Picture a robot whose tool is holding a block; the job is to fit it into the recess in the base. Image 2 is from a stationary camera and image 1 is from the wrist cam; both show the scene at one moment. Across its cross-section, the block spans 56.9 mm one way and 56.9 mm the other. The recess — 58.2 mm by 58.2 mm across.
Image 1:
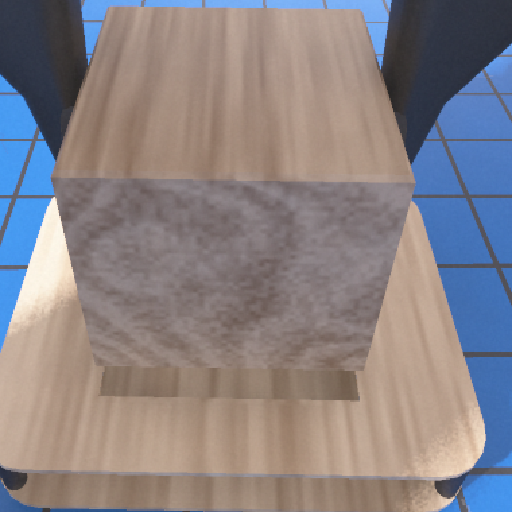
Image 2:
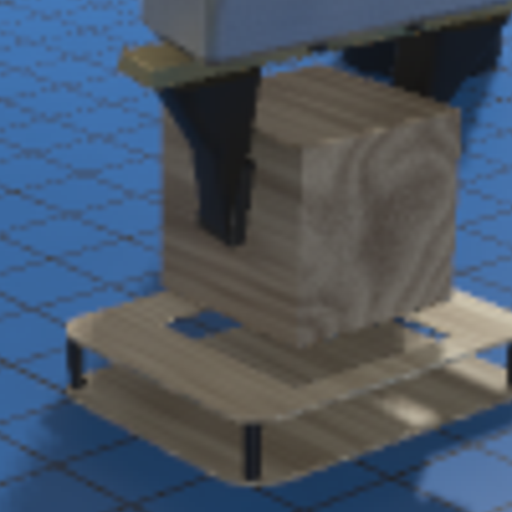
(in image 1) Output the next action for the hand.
It's lined up and straight, so push it straight in.
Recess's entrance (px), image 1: [230, 291]
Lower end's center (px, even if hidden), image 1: [230, 267]
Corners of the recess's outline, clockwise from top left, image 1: [131, 209], [331, 213], [360, 398], [98, 394]
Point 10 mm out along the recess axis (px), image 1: [231, 266]
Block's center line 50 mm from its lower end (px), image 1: [233, 99]
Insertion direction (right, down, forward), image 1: [-0.01, 0.75, 0.66]
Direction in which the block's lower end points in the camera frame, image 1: [-0.01, 0.75, 0.66]
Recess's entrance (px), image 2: [305, 327]
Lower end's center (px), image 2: [306, 295]
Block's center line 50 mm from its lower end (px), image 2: [311, 122]
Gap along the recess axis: 9.4 mm
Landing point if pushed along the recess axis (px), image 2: [305, 327]
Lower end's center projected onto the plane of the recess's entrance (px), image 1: [230, 291]
